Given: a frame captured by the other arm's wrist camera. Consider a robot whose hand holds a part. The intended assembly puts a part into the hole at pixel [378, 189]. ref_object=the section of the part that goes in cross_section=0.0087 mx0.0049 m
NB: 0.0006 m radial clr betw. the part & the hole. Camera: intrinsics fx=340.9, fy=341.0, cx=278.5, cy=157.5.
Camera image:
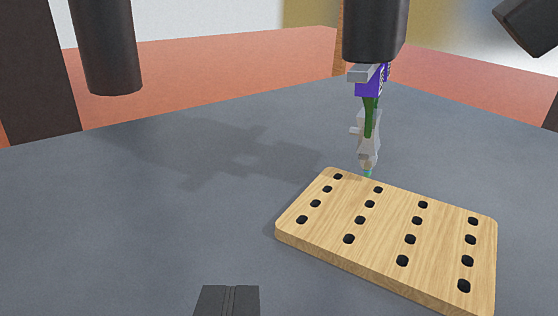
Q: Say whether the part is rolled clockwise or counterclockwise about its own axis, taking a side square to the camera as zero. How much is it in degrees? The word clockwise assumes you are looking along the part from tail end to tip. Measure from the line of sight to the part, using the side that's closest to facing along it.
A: Unclear from this view: somewhere between 33 degrees clockwise and 5 degrees counterclockwise. A closer look or another angle would help.

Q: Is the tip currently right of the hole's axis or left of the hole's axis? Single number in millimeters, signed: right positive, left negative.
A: -10.1

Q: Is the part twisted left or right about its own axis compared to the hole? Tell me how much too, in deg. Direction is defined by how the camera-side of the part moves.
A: Hard to tell from this view: probably between 3 degrees left and 35 degrees right. A closer look or another angle would help.

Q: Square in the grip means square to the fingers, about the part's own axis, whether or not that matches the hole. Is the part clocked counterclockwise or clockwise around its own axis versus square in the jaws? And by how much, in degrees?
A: Can't tell exactly from this view: probably between 23 degrees clockwise and 15 degrees counterclockwise. A closer look or another angle would help.

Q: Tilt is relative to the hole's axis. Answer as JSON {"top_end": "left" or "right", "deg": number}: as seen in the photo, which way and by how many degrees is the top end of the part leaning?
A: {"top_end": "left", "deg": 8}

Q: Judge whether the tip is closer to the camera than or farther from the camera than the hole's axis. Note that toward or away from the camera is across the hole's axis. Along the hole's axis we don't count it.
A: Farther

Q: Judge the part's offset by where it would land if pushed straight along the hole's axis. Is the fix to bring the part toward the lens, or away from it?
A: Toward the lens, 9.4 mm.

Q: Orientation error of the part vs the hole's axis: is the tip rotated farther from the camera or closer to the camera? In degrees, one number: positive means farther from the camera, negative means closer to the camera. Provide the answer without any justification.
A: 6
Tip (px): x=367, y=174
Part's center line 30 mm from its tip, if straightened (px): x=374, y=140
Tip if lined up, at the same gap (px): x=379, y=183
